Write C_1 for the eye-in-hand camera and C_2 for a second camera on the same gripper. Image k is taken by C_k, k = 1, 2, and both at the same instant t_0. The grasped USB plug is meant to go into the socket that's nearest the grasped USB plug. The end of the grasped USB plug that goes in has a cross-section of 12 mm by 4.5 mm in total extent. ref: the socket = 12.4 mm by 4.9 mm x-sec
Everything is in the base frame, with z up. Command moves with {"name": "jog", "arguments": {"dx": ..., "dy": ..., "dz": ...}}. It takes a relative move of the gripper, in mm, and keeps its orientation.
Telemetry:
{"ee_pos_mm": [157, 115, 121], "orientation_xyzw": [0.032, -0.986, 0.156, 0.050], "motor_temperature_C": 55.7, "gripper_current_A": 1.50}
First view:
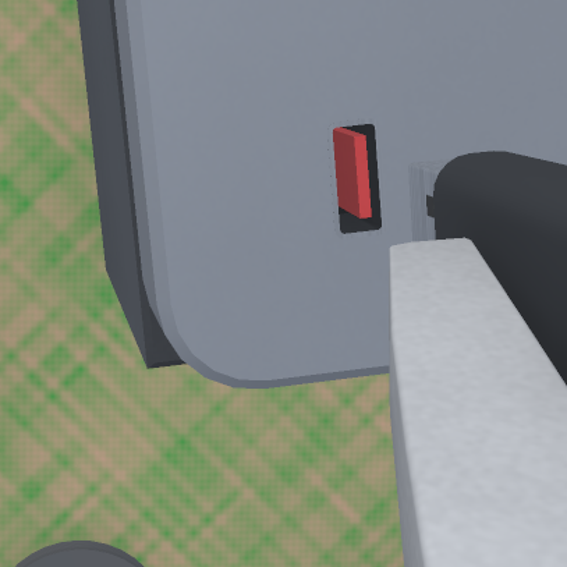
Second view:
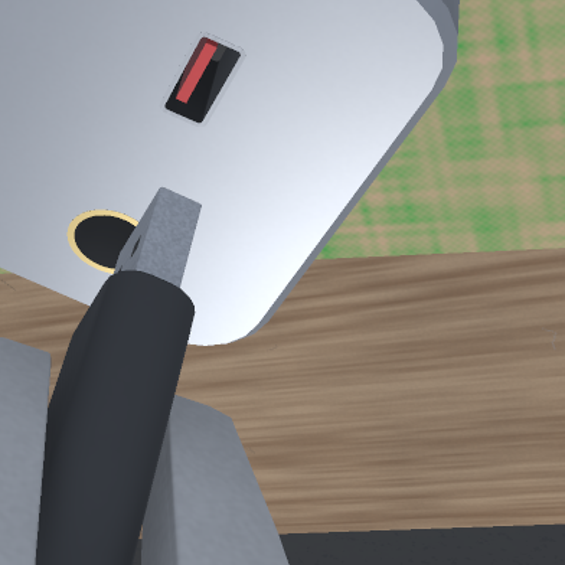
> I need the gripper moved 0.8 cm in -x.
{"name": "jog", "arguments": {"dx": -8, "dy": 0, "dz": 0}}
